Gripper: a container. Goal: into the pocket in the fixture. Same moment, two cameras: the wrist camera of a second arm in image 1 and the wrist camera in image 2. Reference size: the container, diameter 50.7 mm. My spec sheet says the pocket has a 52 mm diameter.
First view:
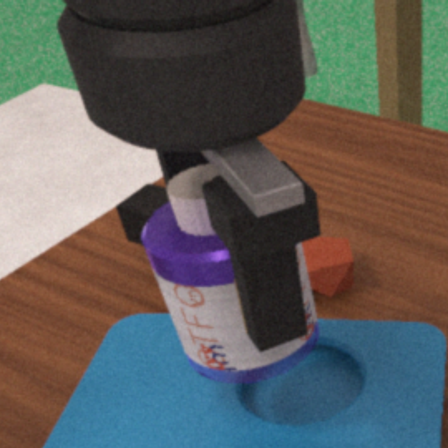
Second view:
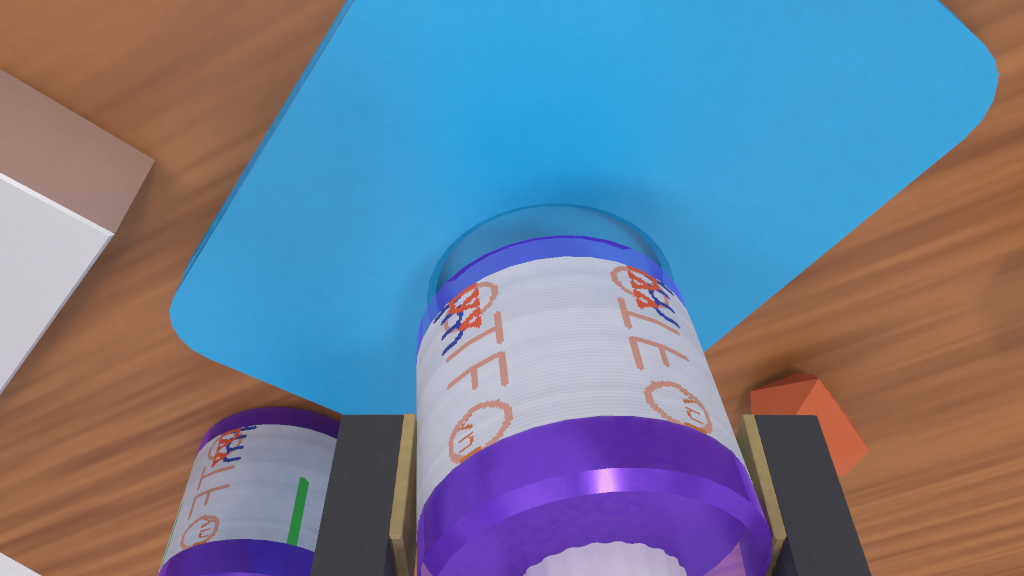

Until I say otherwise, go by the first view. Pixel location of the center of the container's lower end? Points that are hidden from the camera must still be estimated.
[254, 343]

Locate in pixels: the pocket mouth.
[301, 377]

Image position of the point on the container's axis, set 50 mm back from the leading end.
[219, 223]

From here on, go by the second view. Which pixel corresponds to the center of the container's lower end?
[551, 338]

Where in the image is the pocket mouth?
[550, 304]

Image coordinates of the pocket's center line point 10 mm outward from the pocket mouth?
[553, 335]

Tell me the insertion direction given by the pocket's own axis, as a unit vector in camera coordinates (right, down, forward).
[-0.02, -0.66, 0.75]

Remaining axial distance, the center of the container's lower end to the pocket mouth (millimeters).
28 mm

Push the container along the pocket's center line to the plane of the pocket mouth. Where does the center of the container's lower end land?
[544, 246]

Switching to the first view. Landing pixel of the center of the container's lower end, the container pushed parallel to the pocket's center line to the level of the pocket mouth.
[266, 395]

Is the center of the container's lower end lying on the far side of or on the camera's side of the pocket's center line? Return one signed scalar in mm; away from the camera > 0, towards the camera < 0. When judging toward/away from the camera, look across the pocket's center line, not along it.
-6

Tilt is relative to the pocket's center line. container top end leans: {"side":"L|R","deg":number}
{"side":"L","deg":2.6}

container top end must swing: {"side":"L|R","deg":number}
{"side":"R","deg":2.6}

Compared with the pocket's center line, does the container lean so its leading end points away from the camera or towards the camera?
Towards

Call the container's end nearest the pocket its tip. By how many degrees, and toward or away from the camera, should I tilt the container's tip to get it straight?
3.3 degrees, away from the camera.
